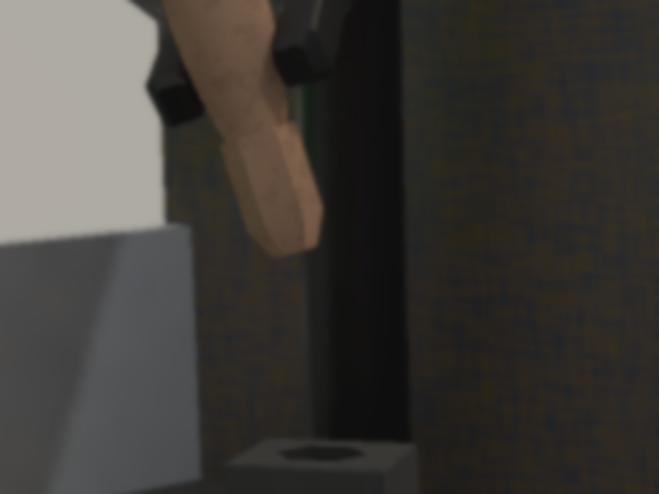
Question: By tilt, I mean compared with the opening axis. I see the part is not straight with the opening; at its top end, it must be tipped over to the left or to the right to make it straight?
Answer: It must be tipped to the right.
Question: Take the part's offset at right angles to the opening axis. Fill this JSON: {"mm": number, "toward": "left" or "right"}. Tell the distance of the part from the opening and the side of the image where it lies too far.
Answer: {"mm": 3, "toward": "left"}
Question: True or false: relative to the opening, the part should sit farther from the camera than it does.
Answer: False
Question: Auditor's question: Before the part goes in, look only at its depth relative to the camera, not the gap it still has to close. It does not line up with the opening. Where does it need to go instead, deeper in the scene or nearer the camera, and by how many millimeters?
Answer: Nearer the camera, 9 mm
